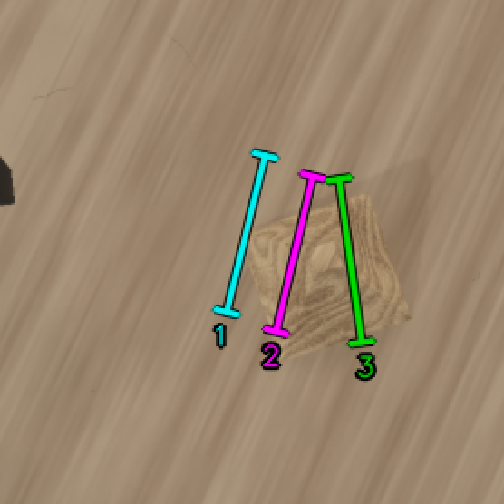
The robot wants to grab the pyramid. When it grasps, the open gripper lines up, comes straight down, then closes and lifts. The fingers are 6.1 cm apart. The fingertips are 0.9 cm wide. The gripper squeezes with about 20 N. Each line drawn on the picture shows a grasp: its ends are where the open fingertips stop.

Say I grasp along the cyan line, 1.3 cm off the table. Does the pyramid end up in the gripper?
No.
